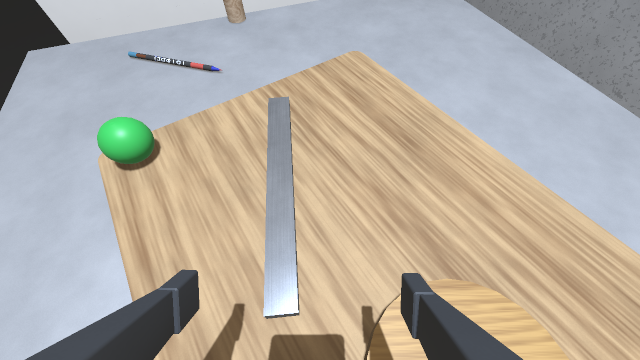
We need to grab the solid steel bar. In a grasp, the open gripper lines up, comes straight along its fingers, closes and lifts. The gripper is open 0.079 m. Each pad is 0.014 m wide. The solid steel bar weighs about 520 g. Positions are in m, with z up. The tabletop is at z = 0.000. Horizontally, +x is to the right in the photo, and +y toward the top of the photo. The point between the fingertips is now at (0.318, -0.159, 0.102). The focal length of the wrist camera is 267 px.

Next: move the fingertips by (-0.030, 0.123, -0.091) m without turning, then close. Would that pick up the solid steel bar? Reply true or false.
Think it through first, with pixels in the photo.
Open fingertips: (237, 172) and (322, 172)
Their height above the table: 0.011 m
Way in: clear.
The fingers overlap it by 0.008 m from their tips.
Width at the pads: 0.024 m
Once gripped, the pads press on it about 10° from head-on.
Weight: about 520 g
Center of mass: (280, 181)
The pads can hold that.
Answer: true
